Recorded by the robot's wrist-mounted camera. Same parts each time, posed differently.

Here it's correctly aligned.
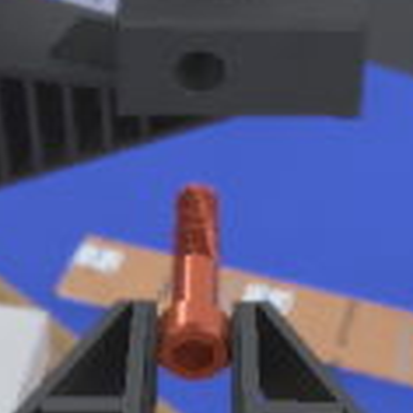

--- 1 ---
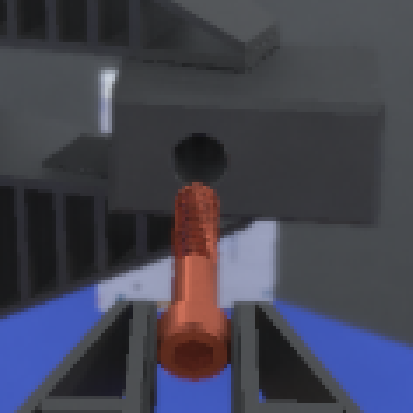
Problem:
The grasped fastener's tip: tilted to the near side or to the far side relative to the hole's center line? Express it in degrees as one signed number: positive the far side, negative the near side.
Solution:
-14.2
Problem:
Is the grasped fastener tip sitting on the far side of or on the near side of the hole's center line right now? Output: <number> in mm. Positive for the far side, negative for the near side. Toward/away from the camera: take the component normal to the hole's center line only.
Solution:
+1.1
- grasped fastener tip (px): (197, 200)

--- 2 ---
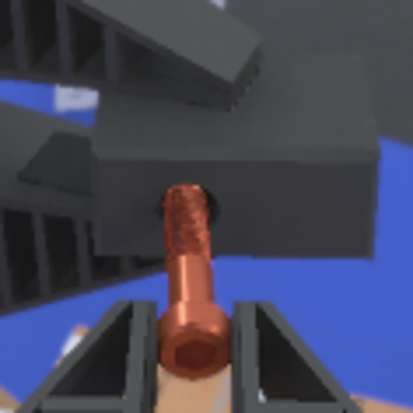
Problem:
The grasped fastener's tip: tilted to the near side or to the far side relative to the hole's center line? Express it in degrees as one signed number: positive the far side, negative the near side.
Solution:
-2.0
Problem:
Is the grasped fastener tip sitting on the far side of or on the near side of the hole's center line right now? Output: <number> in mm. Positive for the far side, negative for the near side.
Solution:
-1.7
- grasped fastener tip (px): (184, 200)

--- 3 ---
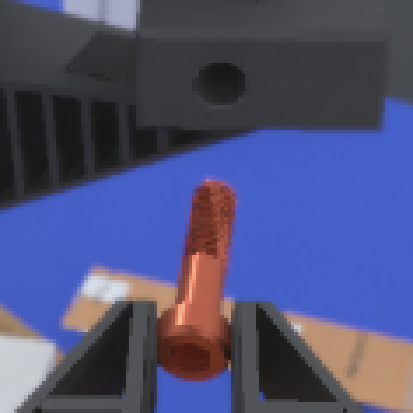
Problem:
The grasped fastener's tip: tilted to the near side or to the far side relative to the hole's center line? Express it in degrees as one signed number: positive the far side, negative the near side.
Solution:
-4.4
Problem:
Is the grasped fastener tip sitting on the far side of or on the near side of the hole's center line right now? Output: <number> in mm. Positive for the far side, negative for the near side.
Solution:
-1.1
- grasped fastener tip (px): (214, 196)

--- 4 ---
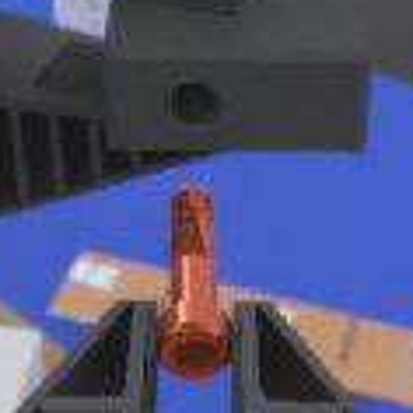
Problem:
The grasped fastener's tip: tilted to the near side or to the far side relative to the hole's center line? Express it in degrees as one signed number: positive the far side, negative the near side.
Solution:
+0.4
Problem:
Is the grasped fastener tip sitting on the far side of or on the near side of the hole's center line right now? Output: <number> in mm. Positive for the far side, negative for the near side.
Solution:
+2.4
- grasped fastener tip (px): (191, 200)
